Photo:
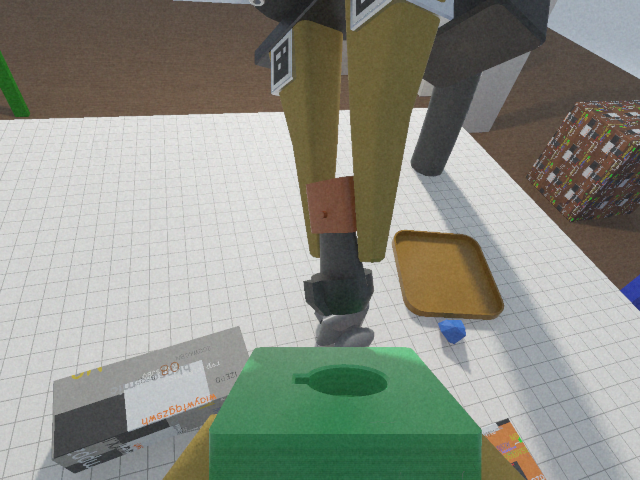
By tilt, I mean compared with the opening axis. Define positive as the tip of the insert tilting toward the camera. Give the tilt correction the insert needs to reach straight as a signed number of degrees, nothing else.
5
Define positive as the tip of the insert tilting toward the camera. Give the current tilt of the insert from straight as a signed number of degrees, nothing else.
-5
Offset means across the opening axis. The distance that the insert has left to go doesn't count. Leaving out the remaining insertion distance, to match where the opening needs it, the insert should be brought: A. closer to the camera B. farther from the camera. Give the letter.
A
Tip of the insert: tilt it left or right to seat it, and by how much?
Left by 6°
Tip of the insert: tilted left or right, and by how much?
Right by 6°
